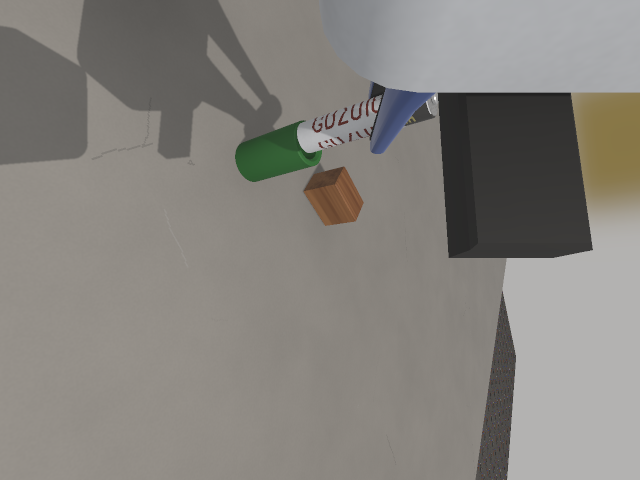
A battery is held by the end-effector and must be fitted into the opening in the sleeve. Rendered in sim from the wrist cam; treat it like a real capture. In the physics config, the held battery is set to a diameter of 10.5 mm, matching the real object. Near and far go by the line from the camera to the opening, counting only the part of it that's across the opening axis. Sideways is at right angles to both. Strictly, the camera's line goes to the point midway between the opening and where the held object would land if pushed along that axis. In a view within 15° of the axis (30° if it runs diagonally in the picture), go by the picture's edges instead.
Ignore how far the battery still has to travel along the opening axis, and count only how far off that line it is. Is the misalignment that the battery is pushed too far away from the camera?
No
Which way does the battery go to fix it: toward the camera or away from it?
Away from the camera, 11.5 mm.
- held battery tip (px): [305, 138]
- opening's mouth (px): [309, 143]
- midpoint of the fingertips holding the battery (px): [376, 123]
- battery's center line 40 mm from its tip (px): [418, 102]
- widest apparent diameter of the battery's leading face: 30 px
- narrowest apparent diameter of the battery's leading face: 16 px
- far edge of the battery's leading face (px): [313, 135]
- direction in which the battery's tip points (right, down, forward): [-0.82, 0.08, 0.57]
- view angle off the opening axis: 57°
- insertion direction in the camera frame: [-0.81, 0.10, 0.57]
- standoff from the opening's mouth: 6.7 mm
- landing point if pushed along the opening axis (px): [290, 143]
